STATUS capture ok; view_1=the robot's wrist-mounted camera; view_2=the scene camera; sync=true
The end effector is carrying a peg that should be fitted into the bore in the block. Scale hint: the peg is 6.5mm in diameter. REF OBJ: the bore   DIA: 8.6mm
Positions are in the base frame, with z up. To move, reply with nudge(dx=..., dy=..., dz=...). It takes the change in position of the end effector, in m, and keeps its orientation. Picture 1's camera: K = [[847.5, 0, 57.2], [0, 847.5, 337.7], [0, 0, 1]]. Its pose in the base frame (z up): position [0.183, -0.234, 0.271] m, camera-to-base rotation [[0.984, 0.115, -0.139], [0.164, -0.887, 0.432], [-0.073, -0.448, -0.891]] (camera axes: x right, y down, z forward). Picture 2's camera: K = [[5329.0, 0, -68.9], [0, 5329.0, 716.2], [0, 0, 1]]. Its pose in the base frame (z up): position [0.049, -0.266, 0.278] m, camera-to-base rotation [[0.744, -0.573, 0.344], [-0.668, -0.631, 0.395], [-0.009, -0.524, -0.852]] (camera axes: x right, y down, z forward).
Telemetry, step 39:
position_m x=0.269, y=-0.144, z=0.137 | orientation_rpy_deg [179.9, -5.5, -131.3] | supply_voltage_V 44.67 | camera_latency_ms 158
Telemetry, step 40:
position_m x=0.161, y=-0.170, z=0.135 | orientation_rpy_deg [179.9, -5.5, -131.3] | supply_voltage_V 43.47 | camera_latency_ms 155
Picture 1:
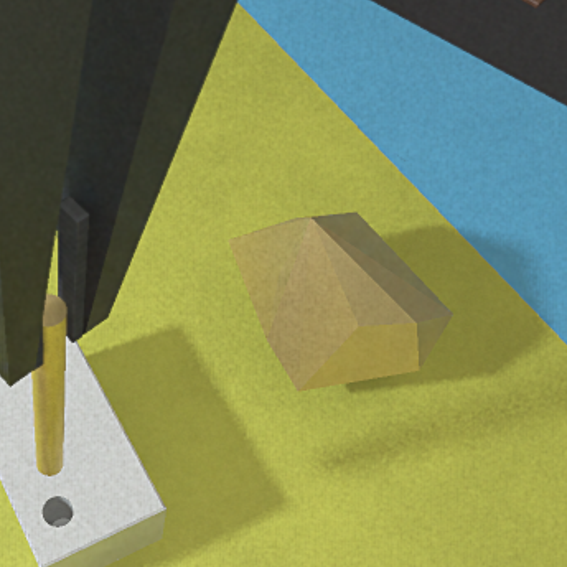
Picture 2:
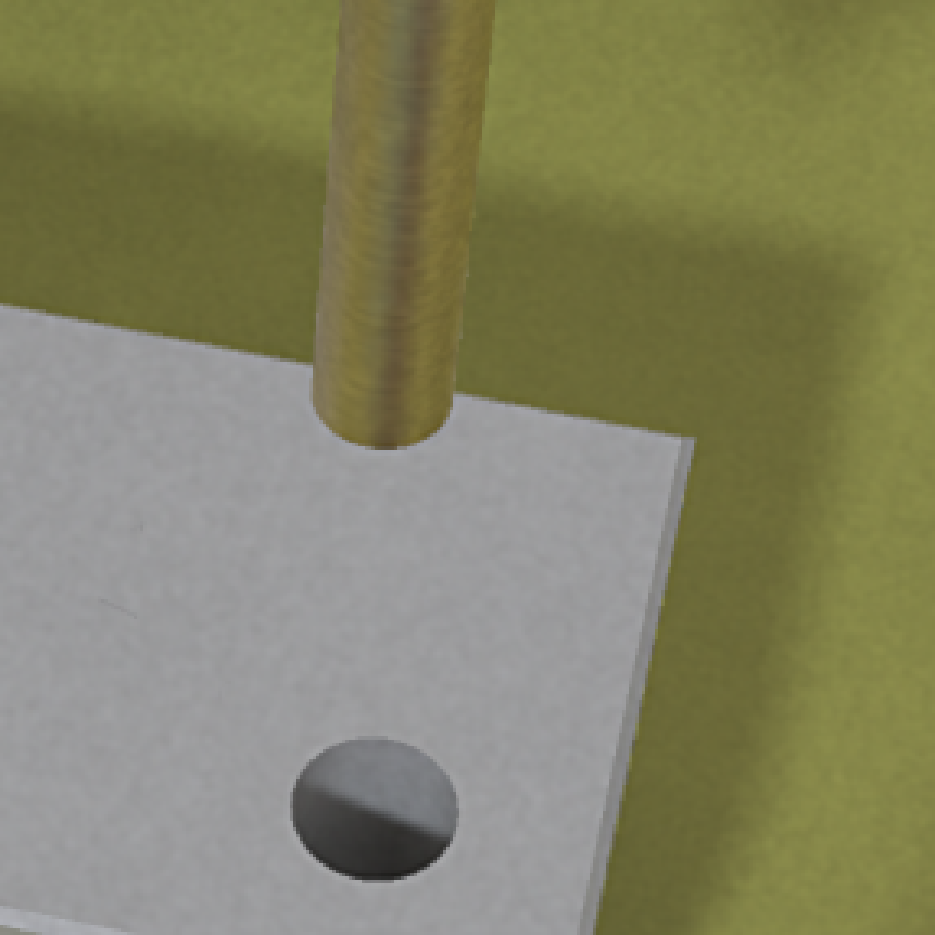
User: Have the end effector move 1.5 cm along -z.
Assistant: nudge(dx=0.000, dy=0.000, dz=-0.015)
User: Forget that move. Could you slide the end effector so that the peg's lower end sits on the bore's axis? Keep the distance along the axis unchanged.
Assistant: nudge(dx=0.000, dy=-0.003, dz=0.000)
